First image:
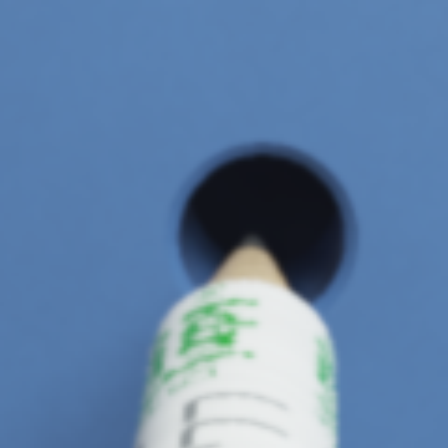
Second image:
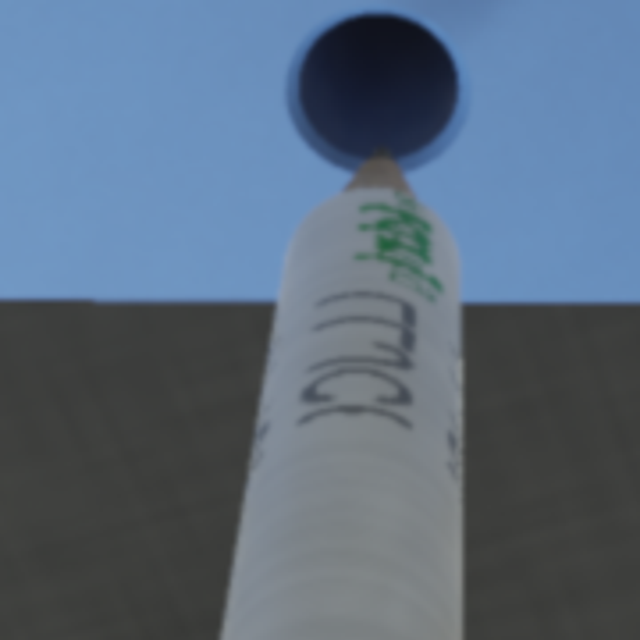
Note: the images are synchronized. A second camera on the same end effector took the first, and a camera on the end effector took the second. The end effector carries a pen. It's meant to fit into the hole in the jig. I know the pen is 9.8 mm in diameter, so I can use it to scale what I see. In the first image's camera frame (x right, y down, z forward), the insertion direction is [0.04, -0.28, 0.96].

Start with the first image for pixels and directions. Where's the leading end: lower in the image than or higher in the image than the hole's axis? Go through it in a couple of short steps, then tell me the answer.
Leading end at (252, 244), hole at (261, 239)
Gap along the axis ≈ 7.2 mm
Pushed straight in, it lands at (253, 227)
Its miss has a component of 11.9 px toward the top of the picture
Scale that way ≈ 16.27 px/mm
Offset = 11.9 / 16.27 = 0.7 mm
Final answer: Higher
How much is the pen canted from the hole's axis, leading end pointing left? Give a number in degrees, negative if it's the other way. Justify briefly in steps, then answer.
Leading end at (252, 244)
30 mm back along its center line: (237, 423)
If it were straight, that would be at (244, 329)
The difference has a component of 5.7 px left
At about 20.08 px/mm, that's 5.7 / 20.08 = 0.3 mm
Its rear end leans asin(0.3 / 30) = 1° that way, so its leading end points right
Final answer: -1
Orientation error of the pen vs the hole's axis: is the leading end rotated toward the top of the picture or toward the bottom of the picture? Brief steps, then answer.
Leading end at (252, 244)
30 mm back along its center line: (237, 423)
If it were straight, that would be at (244, 329)
The difference has a component of 95.5 px toward the bottom of the picture
At about 19.83 px/mm, that's 95.5 / 19.83 = 4.8 mm
Its rear end leans asin(4.8 / 30) = 9° that way, so its leading end points toward the top of the picture
Final answer: Up
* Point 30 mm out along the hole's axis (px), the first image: (255, 320)
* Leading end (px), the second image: (382, 153)
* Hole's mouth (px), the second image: (378, 92)
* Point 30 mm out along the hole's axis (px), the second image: (359, 325)
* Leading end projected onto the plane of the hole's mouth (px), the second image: (385, 103)
